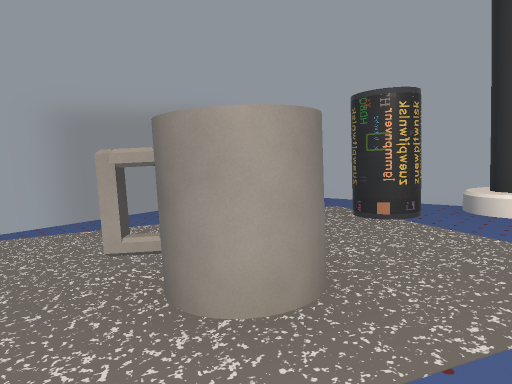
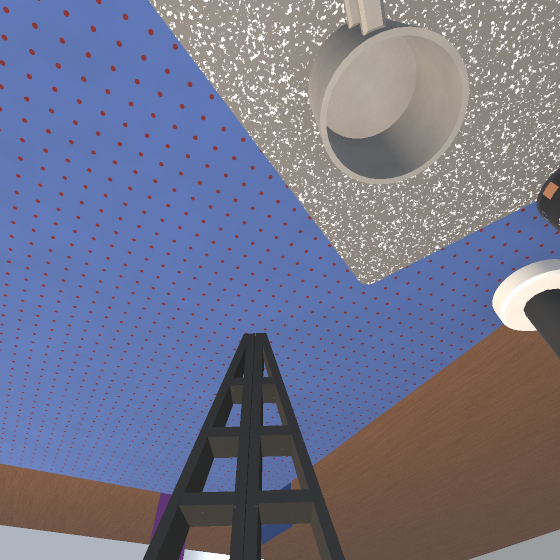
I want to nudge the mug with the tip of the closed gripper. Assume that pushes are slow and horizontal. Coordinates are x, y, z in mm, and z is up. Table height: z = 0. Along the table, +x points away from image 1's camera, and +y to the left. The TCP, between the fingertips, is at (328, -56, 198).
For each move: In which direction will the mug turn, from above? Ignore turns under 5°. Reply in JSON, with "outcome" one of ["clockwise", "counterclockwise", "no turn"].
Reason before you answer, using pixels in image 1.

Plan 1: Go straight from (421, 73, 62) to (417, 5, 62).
Center of mass: (231, 215)
Path: (51, 169) to (180, 162)
The line of the push goes through the center of mass.
That leaves almost no lever to turn it.
Answer: {"outcome": "no turn"}
